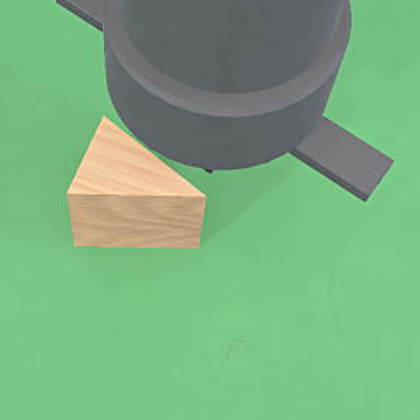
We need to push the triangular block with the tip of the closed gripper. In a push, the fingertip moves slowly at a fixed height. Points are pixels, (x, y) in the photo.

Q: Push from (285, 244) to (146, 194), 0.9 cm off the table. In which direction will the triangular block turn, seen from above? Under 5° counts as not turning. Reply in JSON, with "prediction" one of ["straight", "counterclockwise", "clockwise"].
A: {"prediction": "straight"}
